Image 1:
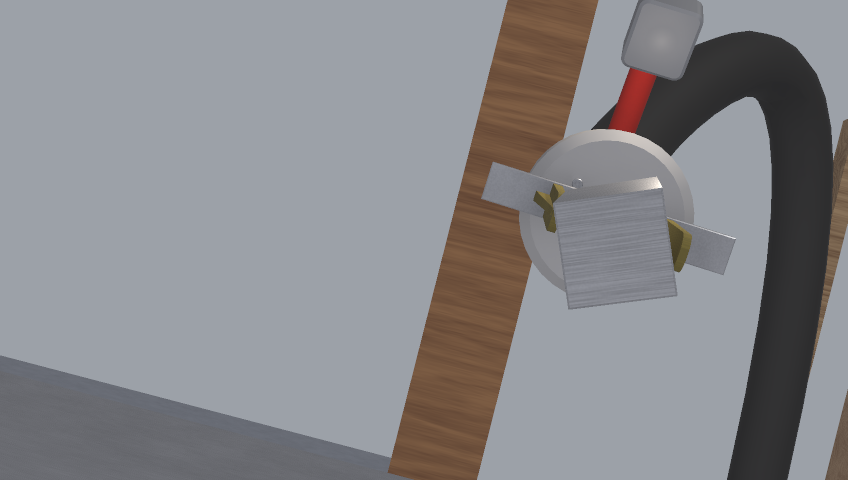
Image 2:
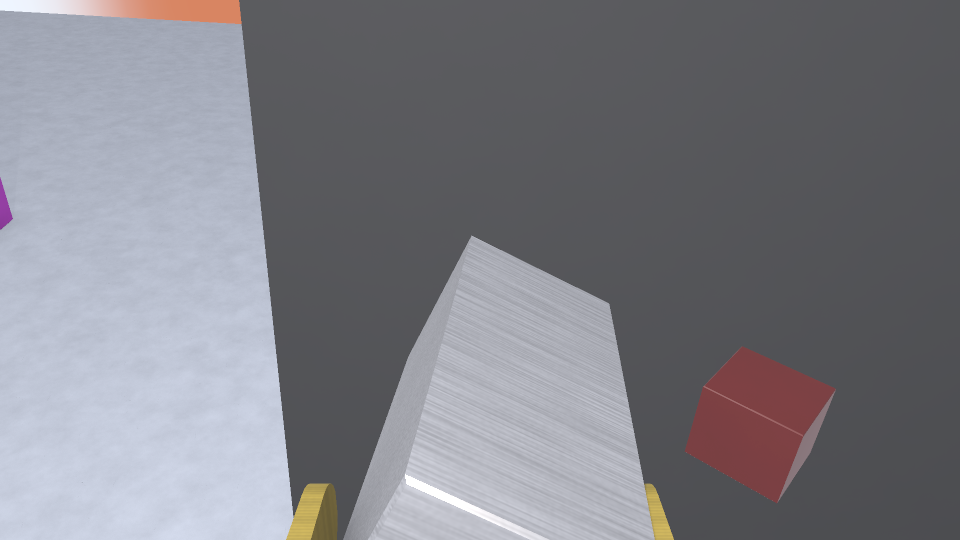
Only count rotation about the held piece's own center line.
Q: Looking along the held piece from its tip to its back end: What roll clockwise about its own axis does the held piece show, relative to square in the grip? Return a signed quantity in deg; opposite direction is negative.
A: -26
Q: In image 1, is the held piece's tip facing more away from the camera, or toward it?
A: toward
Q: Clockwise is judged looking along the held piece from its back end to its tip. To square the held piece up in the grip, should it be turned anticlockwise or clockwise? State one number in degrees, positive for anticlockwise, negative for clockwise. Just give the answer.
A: 26
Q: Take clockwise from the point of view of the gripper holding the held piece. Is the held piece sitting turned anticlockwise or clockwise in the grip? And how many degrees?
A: 26° clockwise
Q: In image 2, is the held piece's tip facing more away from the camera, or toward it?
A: away
